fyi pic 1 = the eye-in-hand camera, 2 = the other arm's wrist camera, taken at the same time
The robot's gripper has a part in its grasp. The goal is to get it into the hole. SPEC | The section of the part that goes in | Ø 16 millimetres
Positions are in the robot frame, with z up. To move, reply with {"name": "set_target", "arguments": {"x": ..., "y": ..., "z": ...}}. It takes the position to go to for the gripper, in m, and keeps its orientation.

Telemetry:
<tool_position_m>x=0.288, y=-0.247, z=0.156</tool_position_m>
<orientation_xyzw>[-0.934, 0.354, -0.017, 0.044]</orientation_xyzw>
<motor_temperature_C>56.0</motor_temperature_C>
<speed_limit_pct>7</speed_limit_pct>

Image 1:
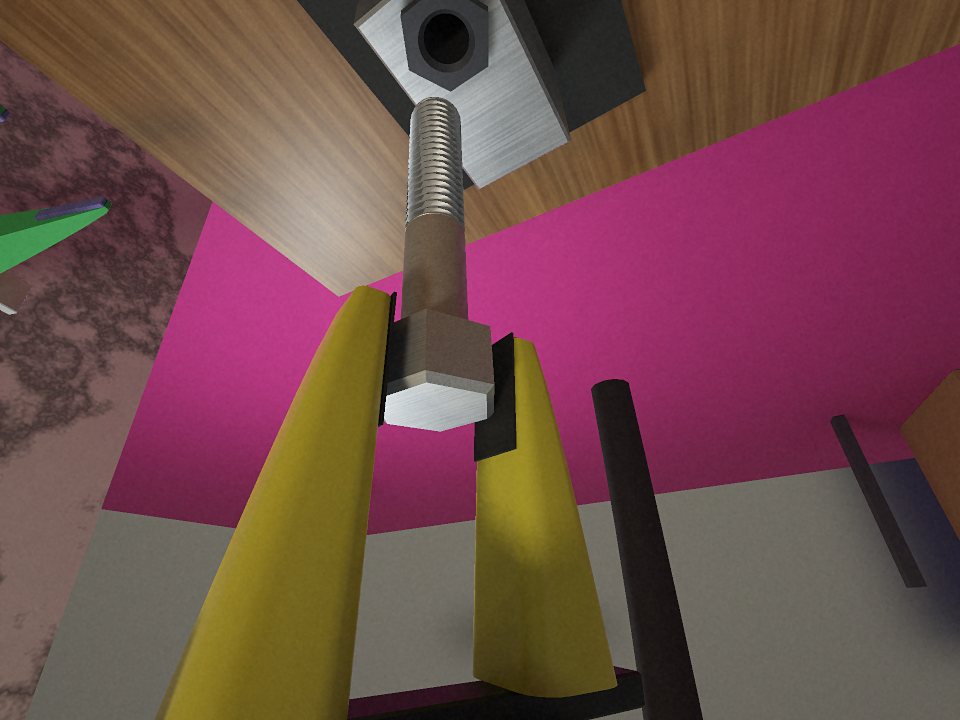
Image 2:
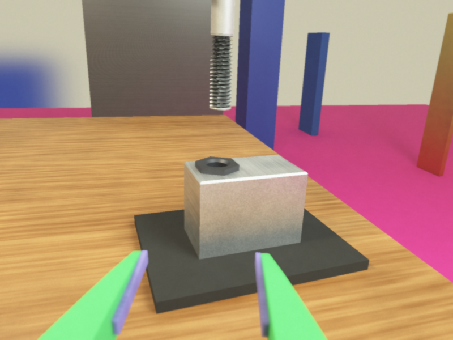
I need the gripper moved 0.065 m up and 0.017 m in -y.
{"name": "set_target", "arguments": {"x": 0.288, "y": -0.264, "z": 0.221}}
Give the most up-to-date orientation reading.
[-0.934, 0.354, -0.017, 0.044]
